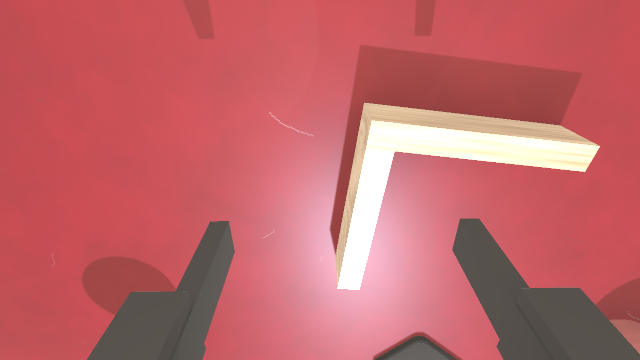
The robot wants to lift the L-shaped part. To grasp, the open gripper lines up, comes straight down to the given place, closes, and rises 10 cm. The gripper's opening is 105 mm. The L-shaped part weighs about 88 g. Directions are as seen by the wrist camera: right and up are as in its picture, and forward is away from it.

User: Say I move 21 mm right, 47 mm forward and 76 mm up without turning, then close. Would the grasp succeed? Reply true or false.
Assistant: false

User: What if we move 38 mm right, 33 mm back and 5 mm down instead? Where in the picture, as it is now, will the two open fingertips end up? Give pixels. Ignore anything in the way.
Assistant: (310, 265) and (599, 262)

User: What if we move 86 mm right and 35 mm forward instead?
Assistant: (397, 226) and (579, 224)

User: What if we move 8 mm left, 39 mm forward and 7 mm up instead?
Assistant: (236, 213) and (413, 211)
